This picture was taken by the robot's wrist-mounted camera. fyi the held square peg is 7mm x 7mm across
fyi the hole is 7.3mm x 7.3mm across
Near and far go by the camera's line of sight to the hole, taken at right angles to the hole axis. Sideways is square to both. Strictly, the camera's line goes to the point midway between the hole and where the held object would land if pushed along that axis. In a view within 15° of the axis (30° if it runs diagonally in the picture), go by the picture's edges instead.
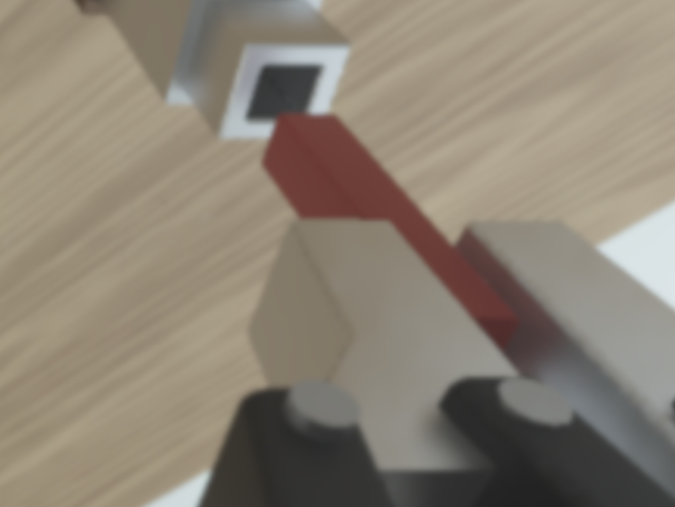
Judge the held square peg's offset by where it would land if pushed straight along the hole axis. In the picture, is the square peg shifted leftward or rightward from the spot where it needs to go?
It's shifted leftward.
